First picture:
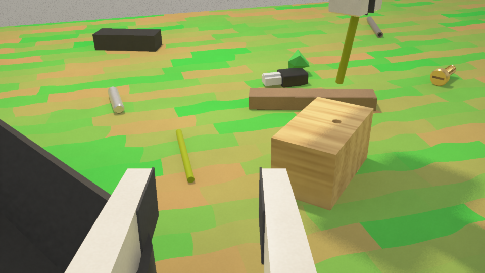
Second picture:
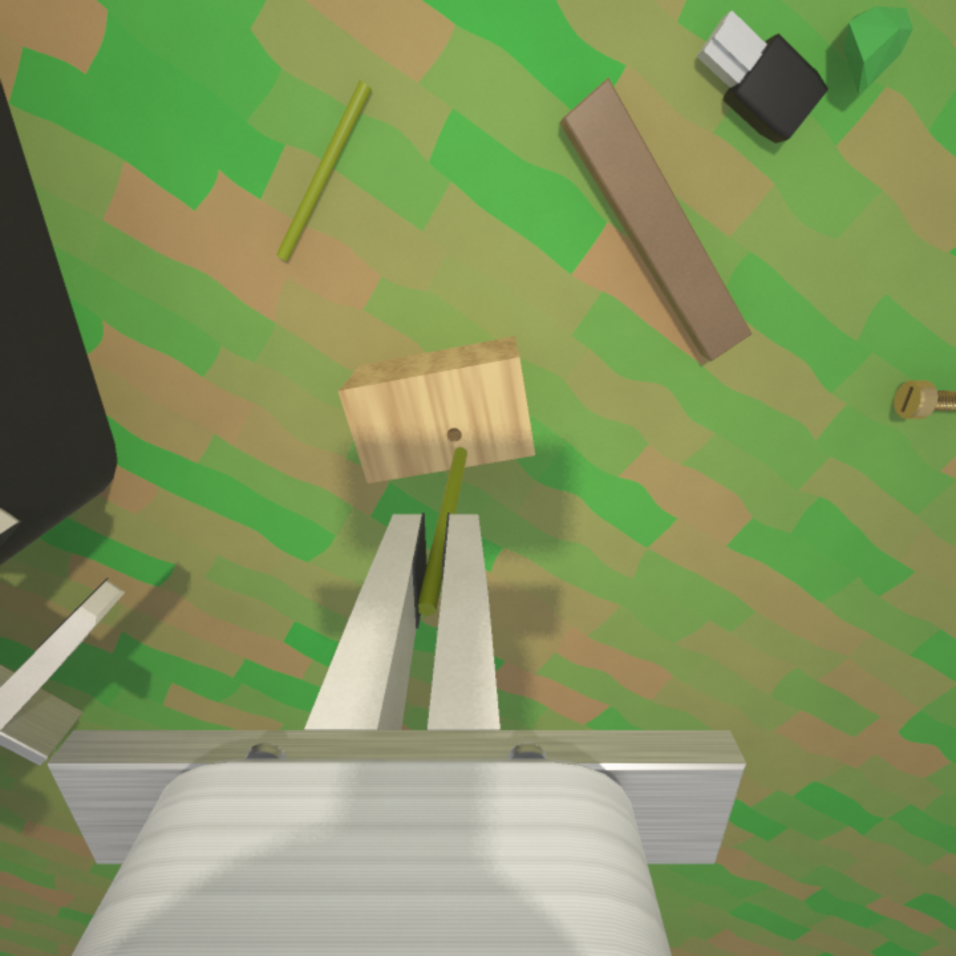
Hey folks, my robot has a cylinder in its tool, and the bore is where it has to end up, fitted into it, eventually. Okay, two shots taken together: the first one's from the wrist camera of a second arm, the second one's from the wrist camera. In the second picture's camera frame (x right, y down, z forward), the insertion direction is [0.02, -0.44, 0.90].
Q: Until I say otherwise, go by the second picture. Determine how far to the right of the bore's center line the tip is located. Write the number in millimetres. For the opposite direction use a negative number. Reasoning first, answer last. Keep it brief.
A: Tip at (460, 452), bore at (454, 435)
Gap along the axis ≈ 22.1 mm
Pushed straight in, it lands at (463, 428)
Its miss has a component of 8.4 px to the right
Scale that way ≈ 2.79 px/mm
Offset = 8.4 / 2.79 = 3.0 mm
Answer: 3.0
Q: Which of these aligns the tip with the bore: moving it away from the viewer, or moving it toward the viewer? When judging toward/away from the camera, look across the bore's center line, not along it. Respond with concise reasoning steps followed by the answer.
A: The second picture: tip at (460, 452), bore at (454, 435)
The first picture: tip at (339, 82), bore at (336, 121)
Let g be the gap along the axis, d the offset away from the second picture's camera, and s the offset to the right in the second picture
s ≈ 3.0 mm
In the second picture it looks 5.2 mm out along the axis: 0.37 g + 0.93 d - 0.02 s = 5.2
In the first picture it looks 21.8 mm out along the axis: 0.9 g - 0.27 d + 0.35 s = 21.8
Solving: g = 22.1 mm, d = -3.1 mm
Answer: Away
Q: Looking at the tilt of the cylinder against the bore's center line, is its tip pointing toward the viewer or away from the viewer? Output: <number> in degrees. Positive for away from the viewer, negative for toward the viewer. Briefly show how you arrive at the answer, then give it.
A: Tip at (460, 452)
50 mm back along its center line: (435, 566)
If it were straight, that would be at (451, 536)
The difference has a component of 33.8 px away from the viewer
At about 3.46 px/mm, that's 33.8 / 3.46 = 9.8 mm
Its back end leans asin(9.8 / 50) = 11° that way, so its tip points toward the viewer
Answer: -11
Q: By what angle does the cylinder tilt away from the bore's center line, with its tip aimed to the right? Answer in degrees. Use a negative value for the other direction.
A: 3
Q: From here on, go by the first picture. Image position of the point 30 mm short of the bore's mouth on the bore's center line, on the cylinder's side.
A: (341, 71)
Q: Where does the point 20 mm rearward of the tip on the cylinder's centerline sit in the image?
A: (346, 50)
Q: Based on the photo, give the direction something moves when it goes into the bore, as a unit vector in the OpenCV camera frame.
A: [0.01, 0.88, 0.48]
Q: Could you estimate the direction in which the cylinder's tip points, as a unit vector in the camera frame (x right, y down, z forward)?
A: [-0.07, 0.77, 0.63]
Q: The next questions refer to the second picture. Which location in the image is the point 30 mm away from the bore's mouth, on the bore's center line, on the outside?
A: (448, 470)
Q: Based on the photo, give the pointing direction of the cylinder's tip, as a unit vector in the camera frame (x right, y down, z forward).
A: [0.10, -0.60, 0.80]
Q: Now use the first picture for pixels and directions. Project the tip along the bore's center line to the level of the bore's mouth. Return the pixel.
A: (335, 117)
